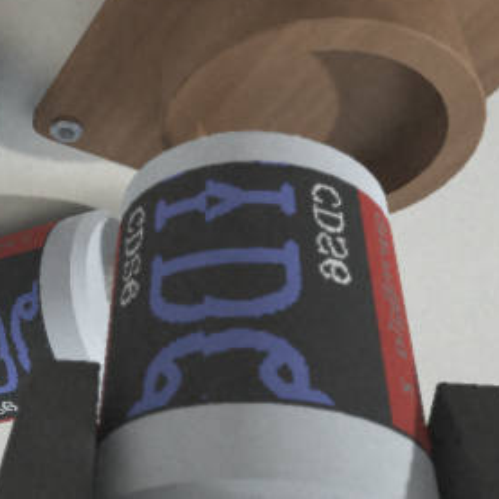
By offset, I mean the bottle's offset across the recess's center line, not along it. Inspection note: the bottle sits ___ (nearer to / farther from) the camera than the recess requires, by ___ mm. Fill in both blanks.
Nearer to, 2.3 mm

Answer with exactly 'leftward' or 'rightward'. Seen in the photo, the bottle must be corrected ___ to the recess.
rightward

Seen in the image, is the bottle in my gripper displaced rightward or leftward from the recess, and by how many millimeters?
Leftward, 10.0 mm

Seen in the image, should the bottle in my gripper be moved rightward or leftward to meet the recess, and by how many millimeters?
Rightward, 10.0 mm

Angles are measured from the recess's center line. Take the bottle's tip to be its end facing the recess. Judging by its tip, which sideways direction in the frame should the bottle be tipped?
Left

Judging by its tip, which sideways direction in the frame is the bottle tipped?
Right

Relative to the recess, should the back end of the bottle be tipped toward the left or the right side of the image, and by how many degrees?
Toward the right side, 2 degrees
